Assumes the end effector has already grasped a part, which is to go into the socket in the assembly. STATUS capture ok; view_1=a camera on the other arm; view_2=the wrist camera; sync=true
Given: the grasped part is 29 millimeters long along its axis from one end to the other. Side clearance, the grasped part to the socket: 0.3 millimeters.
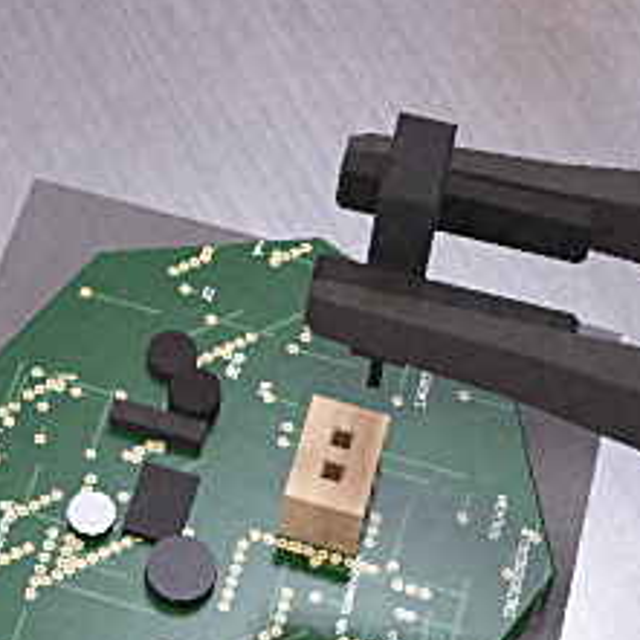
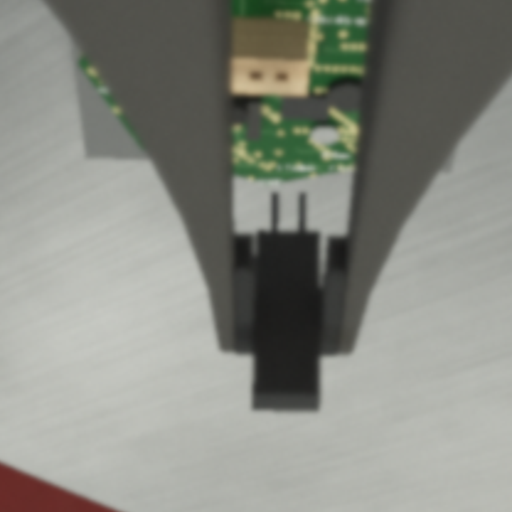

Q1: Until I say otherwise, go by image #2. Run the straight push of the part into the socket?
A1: No. Move the part 3.0 mm left and 2.2 mm farther from the camera. Then guide it straight in.
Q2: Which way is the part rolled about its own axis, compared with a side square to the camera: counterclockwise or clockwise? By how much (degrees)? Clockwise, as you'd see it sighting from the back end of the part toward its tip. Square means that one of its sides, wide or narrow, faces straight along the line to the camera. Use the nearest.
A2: Unclear from this view: somewhere between 5° clockwise and 23° counterclockwise. A closer look or another angle would help.
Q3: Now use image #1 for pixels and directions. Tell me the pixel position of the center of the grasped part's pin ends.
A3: (377, 365)
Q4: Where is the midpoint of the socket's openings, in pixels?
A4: (337, 454)
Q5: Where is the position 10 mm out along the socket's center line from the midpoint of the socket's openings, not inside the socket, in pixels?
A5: (347, 398)
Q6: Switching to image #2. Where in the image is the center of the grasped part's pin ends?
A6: (288, 194)
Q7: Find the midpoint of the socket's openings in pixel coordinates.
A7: (268, 77)
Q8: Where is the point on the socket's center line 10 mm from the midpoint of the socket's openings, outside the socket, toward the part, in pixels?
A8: (267, 134)
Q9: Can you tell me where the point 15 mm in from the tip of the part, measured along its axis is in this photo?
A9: (287, 296)
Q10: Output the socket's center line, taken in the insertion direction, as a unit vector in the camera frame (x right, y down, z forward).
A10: [0.01, -0.86, 0.50]
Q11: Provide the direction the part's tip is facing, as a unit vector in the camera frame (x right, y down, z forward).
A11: [0.01, -0.86, 0.51]
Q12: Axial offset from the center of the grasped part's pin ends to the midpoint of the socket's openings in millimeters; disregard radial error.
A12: 21.2 mm
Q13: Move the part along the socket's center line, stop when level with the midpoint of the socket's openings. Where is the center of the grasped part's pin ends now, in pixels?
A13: (290, 67)
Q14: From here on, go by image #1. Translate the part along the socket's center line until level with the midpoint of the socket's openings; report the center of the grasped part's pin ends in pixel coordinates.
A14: (354, 488)
